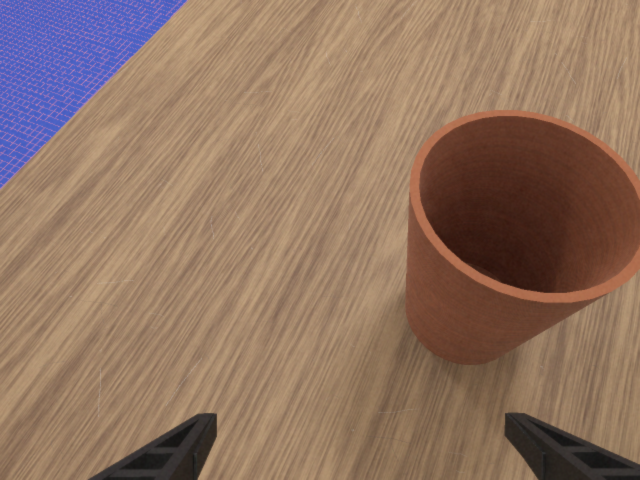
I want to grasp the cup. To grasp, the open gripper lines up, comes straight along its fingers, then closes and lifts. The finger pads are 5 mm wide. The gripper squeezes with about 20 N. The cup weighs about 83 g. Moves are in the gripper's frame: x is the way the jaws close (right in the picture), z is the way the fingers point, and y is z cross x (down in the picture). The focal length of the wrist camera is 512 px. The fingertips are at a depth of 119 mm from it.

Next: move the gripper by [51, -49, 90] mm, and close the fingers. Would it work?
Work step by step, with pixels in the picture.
Open fingertips: [386, 212] and [552, 212]
Their height above the table: 85 mm
Way in: clear.
The fingers overlap it by 24 mm from their tips.
Width at the pads: 12 mm
Once gripped, the pads press on it about 10° from head-on.
Weight: about 83 g
Center of mass: [487, 265]
The pads can hold that.
Answer: Yes.

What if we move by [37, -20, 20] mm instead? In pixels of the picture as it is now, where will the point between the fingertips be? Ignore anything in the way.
[491, 320]

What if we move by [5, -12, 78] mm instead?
[355, 309]

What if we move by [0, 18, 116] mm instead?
[339, 358]

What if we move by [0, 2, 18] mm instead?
[355, 403]

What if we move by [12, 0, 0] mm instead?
[414, 424]
